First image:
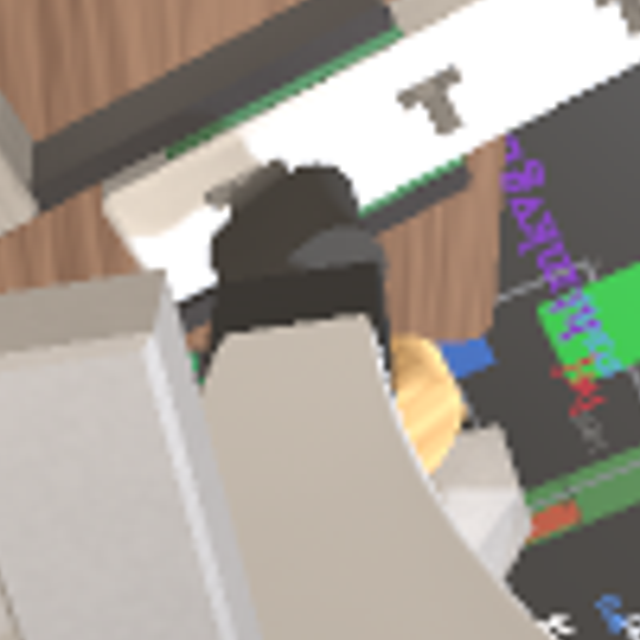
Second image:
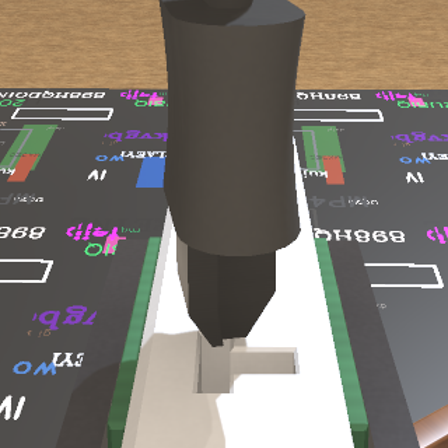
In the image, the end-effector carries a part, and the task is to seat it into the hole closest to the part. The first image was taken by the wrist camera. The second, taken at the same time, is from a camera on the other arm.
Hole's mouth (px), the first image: [248, 206]
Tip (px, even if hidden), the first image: [267, 182]
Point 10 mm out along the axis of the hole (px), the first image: [255, 234]
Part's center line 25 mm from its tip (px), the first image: [290, 254]
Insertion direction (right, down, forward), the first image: [-0.15, -0.41, 0.90]
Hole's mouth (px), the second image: [246, 360]
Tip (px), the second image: [227, 335]
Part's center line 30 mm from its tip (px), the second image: [226, 78]
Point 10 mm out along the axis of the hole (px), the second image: [247, 276]
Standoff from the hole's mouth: 0.2 mm
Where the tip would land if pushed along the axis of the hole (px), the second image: [227, 336]
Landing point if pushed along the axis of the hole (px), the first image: [267, 182]
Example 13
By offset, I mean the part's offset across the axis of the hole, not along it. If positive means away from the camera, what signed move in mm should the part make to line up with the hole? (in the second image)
-4.4 mm
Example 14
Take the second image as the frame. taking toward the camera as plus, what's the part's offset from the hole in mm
-4.4 mm
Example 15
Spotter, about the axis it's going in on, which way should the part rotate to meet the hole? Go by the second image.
Clockwise
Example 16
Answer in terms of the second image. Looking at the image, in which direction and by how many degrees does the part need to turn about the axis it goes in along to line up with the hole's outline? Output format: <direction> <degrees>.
clockwise 11
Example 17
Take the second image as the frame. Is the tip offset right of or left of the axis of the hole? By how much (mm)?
Left, 2.2 mm
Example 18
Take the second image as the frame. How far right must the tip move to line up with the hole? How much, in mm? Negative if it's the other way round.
+2.2
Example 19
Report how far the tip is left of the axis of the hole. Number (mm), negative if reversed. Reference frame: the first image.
-3.8
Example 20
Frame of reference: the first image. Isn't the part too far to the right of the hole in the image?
Yes
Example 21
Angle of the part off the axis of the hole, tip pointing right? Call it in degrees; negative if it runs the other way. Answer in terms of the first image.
-1
